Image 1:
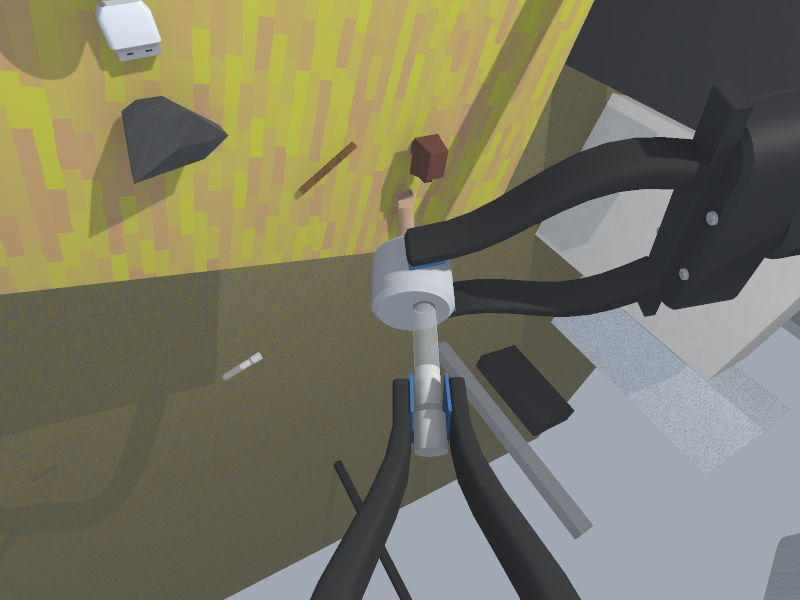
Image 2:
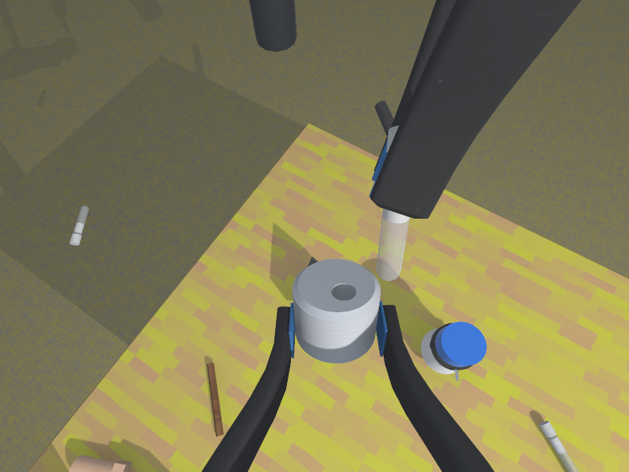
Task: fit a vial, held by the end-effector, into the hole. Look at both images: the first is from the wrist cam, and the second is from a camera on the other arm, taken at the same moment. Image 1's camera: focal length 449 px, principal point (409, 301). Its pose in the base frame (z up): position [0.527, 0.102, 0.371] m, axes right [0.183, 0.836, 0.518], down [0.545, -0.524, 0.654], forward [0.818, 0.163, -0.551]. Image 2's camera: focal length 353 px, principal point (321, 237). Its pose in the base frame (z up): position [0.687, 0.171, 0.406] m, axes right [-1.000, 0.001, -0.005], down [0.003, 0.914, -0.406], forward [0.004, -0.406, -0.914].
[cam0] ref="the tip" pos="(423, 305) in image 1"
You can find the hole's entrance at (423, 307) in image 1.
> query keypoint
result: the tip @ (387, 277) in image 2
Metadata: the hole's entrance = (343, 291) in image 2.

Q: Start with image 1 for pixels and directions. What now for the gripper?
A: Shift the vial 0.015 m farther from the camera. Then push it straight in.
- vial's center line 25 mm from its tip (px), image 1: (426, 366)
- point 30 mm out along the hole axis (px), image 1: (427, 375)
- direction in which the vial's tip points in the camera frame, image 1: [-0.02, -0.83, 0.56]
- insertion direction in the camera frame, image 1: [-0.02, -0.83, 0.56]
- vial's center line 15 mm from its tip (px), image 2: (392, 244)
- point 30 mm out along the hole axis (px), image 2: (346, 226)
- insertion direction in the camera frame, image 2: [0.00, 0.81, 0.58]
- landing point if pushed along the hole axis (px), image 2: (384, 295)
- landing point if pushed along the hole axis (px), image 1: (422, 285)
